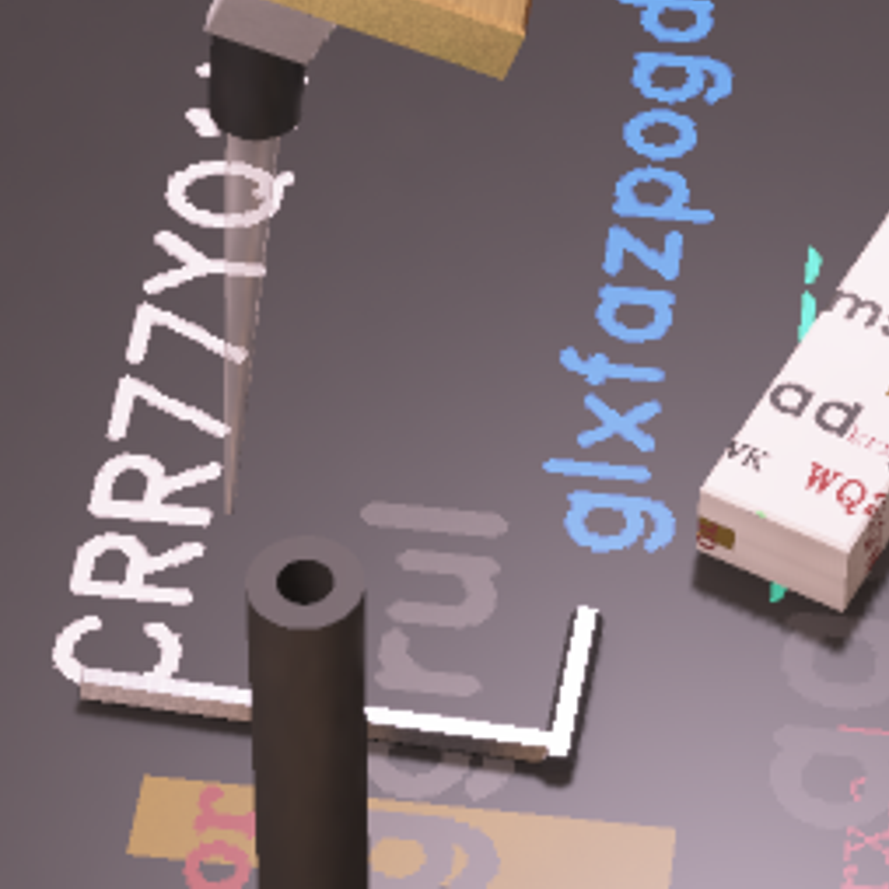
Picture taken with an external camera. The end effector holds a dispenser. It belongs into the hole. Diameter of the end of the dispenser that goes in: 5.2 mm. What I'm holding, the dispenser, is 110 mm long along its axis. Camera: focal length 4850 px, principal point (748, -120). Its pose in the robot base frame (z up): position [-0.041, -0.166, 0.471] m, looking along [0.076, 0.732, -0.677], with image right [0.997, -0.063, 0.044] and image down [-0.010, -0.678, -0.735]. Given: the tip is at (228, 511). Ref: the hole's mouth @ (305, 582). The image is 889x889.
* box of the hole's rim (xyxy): [275, 559, 334, 605]
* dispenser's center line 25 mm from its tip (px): (240, 330)
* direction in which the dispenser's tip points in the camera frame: [-0.11, 0.79, 0.61]
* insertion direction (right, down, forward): [-0.04, 0.73, 0.68]
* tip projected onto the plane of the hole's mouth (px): (229, 525)
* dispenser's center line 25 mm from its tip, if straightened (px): (221, 345)
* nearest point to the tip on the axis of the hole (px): (304, 567)

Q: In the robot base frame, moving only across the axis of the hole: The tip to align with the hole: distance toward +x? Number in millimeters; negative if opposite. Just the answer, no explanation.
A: +7.7

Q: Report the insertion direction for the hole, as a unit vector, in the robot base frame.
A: [0.00, 0.00, -1.00]

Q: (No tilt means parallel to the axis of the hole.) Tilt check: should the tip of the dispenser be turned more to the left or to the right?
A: right

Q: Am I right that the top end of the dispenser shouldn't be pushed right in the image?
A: Yes

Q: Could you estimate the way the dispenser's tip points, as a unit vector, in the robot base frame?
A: [-0.07, -0.08, -0.99]

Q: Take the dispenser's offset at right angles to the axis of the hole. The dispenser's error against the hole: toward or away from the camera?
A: Away

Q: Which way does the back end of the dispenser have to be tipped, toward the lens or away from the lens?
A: Toward the lens

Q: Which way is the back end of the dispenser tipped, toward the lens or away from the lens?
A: Away from the lens
